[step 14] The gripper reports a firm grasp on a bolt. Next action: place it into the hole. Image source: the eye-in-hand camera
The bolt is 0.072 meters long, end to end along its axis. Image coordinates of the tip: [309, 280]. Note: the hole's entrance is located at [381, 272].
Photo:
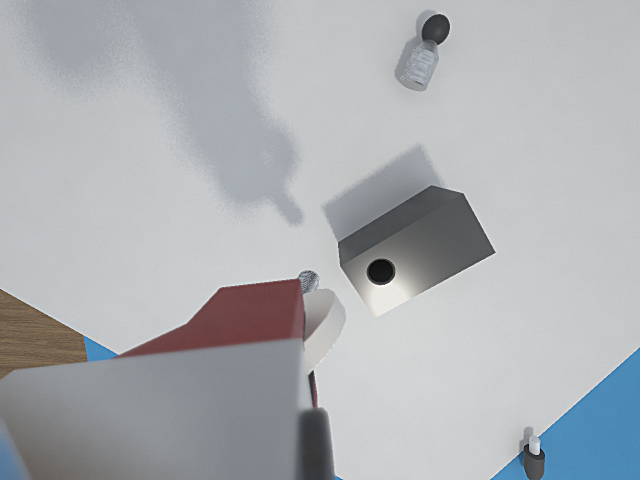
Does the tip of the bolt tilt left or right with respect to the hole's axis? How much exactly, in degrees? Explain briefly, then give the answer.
Tip at [309, 280]
10 mm back along its center line: [304, 289]
If it were straight, that would be at [307, 289]
The difference has a component of 3.4 px left
At about 2.46 px/mm, that's 3.4 / 2.46 = 1.4 mm
Its tail end leans asin(1.4 / 10) = 8° that way, so its tip points right
=> right, 8°
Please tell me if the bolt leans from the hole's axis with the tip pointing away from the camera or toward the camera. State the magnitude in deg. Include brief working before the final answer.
Tip at [309, 280]
10 mm back along its center line: [304, 289]
If it were straight, that would be at [307, 289]
The difference has a component of 0.8 px toward the camera
At about 2.3 px/mm, that's 0.8 / 2.3 = 0.3 mm
Its tail end leans asin(0.3 / 10) = 2° that way, so its tip points away from the camera
=> away, 2°
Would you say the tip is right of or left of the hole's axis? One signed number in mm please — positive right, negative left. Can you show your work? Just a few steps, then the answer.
Tip at [309, 280], hole at [381, 272]
Gap along the axis ≈ 0.8 mm
Pushed straight in, it lands at [309, 279]
Its miss has a component of 72.1 px left
Scale that way ≈ 2.32 px/mm
Offset = 72.1 / 2.32 = 31.1 mm
=> -31.1
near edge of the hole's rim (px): [379, 260]
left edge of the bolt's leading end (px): [298, 280]
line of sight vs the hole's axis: 23°
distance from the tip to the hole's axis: 31.1 mm
